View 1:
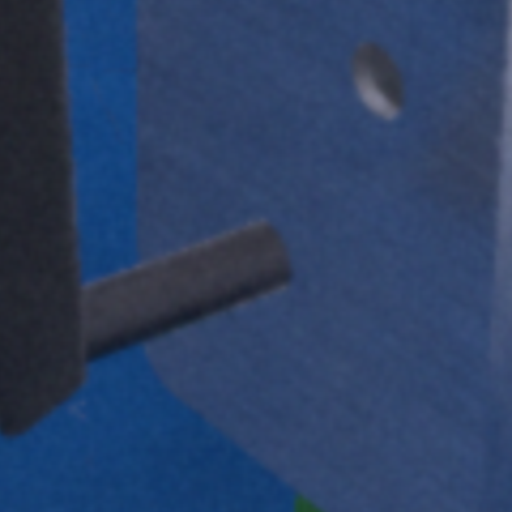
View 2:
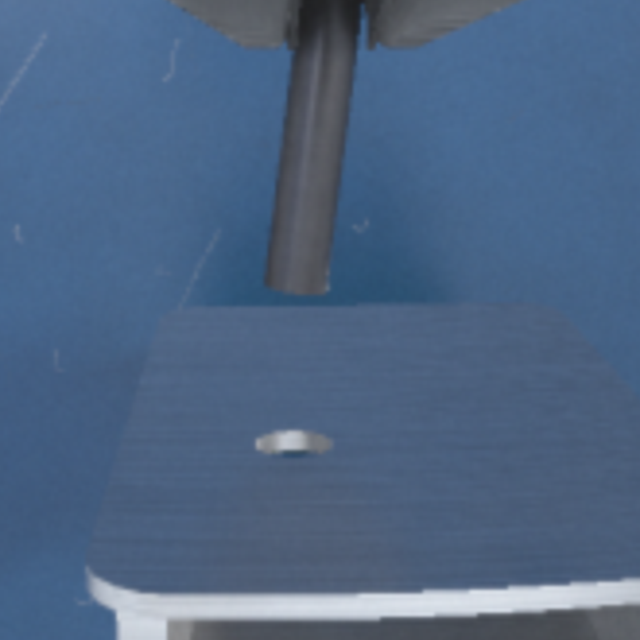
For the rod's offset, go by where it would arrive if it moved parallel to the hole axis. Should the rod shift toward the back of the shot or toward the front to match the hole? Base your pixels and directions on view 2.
Toward the front
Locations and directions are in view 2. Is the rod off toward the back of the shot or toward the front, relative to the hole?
Toward the back
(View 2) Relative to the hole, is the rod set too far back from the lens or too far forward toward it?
Too far back from the lens, 11.7 mm.
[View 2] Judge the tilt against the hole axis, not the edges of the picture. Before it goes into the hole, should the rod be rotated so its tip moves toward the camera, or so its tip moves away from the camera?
It should be rotated so its tip moves away from the camera.
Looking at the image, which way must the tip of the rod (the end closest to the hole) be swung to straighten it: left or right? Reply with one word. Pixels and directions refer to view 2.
right
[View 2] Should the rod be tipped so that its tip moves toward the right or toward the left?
Its tip should move toward the right.
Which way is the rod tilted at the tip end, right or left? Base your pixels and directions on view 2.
Left
